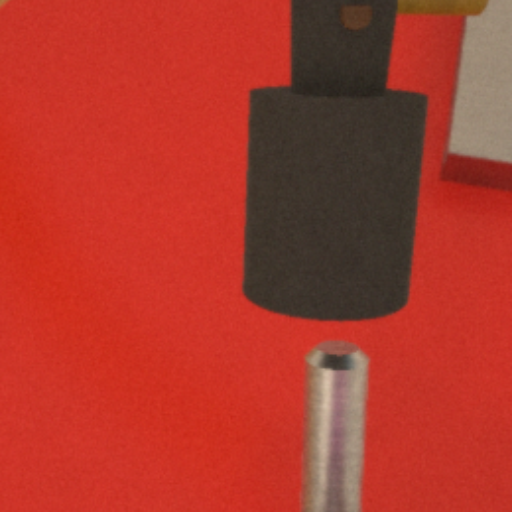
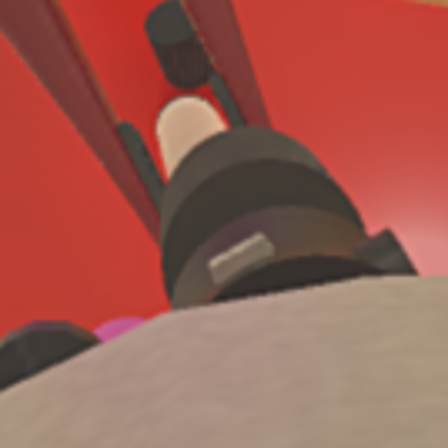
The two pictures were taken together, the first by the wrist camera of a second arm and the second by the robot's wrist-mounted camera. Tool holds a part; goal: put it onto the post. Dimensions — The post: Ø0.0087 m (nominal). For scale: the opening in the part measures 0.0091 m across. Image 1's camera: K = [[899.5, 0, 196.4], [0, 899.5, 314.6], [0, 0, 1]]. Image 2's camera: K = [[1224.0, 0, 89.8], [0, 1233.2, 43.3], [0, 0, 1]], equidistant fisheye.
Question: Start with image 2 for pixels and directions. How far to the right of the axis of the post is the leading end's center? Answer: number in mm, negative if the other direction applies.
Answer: -0.2
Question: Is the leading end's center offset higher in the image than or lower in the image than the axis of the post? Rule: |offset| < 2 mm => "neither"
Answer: higher
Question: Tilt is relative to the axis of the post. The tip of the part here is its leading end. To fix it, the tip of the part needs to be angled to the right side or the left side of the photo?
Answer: It needs to be angled to the left side.
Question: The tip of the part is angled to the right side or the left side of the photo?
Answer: It is angled to the right side.
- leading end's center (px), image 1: x=324, y=295
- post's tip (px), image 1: x=337, y=347
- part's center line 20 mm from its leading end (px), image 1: x=335, y=132
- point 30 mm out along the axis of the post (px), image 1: x=346, y=119
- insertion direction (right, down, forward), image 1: [0.01, 0.95, 0.31]
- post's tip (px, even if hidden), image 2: x=241, y=250
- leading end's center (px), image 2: x=248, y=213
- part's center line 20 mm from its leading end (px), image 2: x=262, y=252
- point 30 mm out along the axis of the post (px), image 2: x=270, y=317
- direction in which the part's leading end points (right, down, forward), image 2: [0.06, -0.06, 1.00]
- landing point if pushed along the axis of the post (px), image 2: x=240, y=198
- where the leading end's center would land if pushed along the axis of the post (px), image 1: x=322, y=363
